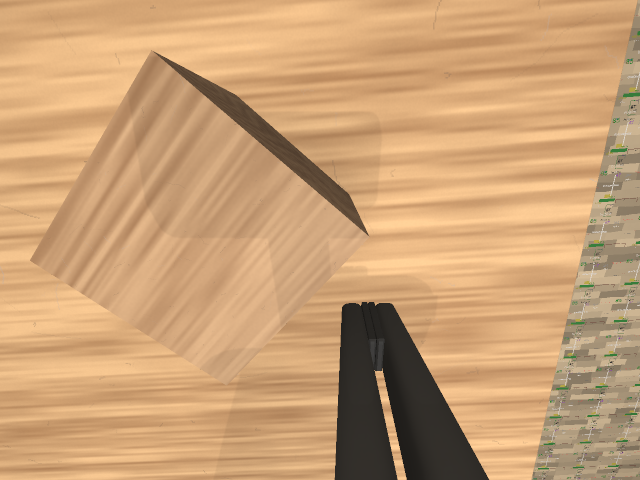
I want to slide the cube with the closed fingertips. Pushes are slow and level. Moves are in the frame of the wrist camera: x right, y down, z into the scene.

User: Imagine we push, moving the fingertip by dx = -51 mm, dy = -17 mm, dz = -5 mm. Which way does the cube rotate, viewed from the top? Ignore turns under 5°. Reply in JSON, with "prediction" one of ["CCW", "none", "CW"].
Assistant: {"prediction": "CW"}

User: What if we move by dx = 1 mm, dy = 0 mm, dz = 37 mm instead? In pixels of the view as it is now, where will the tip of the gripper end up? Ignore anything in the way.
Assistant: (356, 295)
